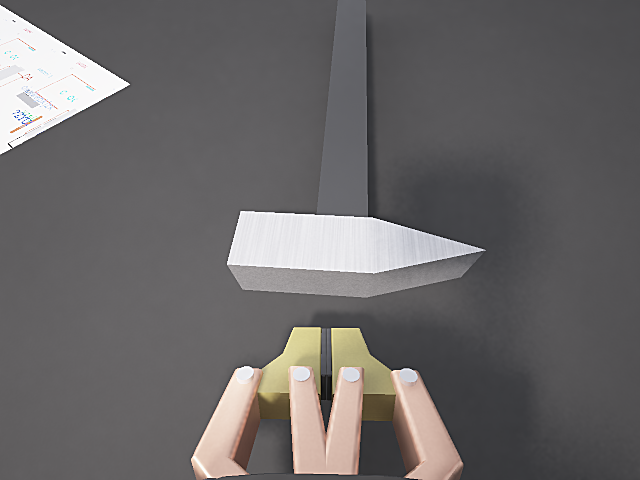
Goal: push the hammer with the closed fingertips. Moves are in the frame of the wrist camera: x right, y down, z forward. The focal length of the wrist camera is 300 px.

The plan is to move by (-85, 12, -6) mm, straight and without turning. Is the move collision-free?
Yes.
